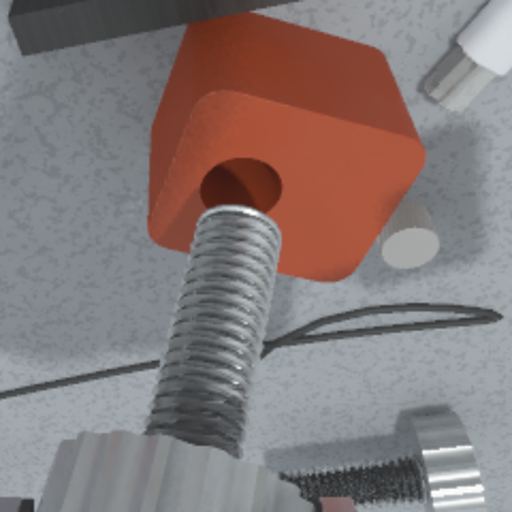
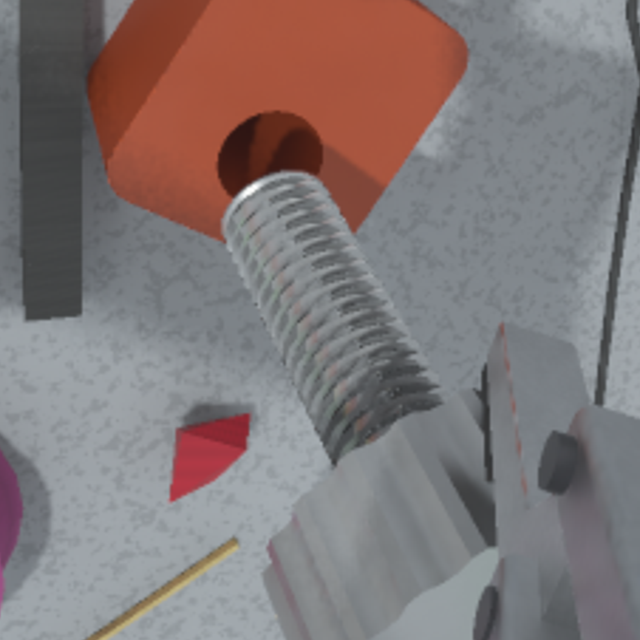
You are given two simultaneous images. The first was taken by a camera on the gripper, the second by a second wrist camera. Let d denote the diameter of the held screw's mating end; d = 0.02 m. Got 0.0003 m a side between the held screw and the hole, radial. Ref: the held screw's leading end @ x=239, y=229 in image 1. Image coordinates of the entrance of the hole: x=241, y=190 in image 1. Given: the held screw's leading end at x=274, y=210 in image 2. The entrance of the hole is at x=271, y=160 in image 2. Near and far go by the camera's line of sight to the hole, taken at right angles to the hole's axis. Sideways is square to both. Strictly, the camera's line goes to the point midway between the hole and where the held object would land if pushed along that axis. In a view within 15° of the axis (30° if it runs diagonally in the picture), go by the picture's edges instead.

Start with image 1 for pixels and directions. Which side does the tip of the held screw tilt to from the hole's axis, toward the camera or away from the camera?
Toward
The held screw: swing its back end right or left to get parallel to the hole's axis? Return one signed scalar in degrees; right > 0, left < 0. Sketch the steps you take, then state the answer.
Tip at x=239, y=229
50 mm back along its center line: x=192, y=440
If it were straight, that would be at x=259, y=420
The difference has a component of 70.2 px left
At about 5.45 px/mm, that's 70.2 / 5.45 = 12.9 mm
Its back end leans asin(12.9 / 50) = 15° that way, so its tip points right
=> +15
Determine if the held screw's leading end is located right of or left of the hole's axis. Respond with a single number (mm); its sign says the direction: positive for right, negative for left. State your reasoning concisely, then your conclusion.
Tip at x=239, y=229, hole at x=241, y=190
Gap along the axis ≈ 18.2 mm
Pushed straight in, it lands at x=234, y=179
Its miss has a component of 5.0 px left
Scale that way ≈ 4.06 px/mm
Offset = 5.0 / 4.06 = 1.2 mm
=> -1.2
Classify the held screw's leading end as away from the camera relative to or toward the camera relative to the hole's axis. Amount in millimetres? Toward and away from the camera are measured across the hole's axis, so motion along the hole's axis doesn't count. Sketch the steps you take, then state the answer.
Image 1: tip at x=239, y=229, hole at x=241, y=190
Image 2: tip at x=274, y=210, hole at x=271, y=160
Let g be the gap along the axis, d the offset away from image 1's camera, and s the offset to the right in image 1
s ≈ -1.2 mm
In image 1 it looks 8.8 mm out along the axis: 0.65 g + 0.76 d = 8.8
In image 2 it looks -3.8 mm across the axis (right is positive): 0.82 d + 0.57 s = -3.8
Solving: g = 18.0 mm, d = -3.8 mm
=> 3.8 mm toward
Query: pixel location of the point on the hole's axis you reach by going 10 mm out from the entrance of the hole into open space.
x=243, y=217
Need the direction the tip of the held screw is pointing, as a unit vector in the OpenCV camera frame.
[0.23, -0.77, 0.60]
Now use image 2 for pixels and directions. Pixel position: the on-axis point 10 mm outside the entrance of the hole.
x=284, y=183
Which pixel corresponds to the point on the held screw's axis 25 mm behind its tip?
x=330, y=316
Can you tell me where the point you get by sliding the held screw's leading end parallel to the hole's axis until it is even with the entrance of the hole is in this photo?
x=250, y=166
